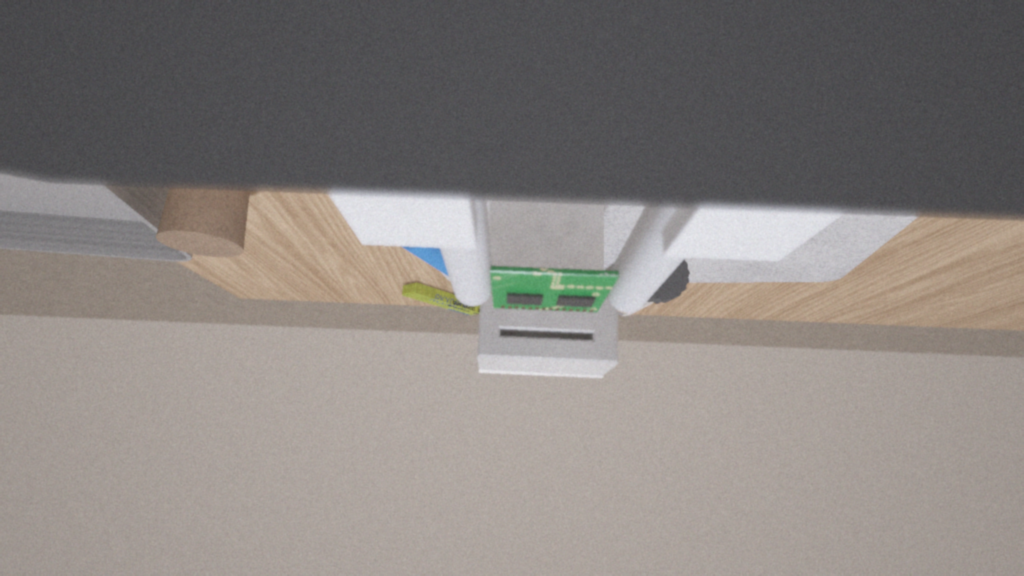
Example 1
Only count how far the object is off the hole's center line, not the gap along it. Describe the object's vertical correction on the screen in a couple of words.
Move it down
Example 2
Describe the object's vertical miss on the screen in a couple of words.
Too far up
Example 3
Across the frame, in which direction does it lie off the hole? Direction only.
left
